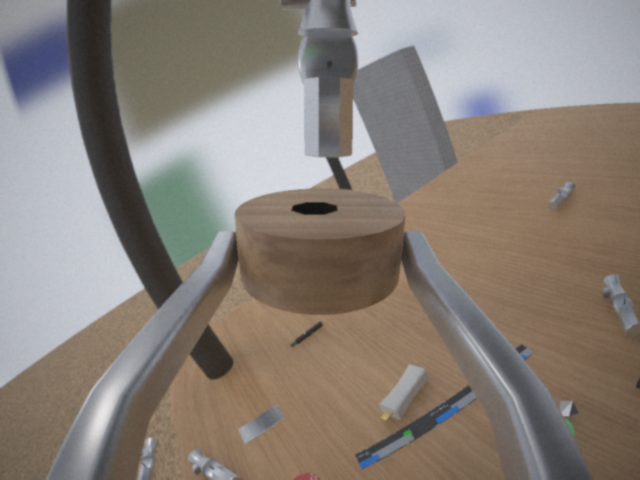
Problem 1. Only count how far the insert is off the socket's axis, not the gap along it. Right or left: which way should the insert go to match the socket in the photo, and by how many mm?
Left, 4.4 mm
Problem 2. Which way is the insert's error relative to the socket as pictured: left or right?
Right
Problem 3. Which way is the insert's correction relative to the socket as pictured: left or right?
Left
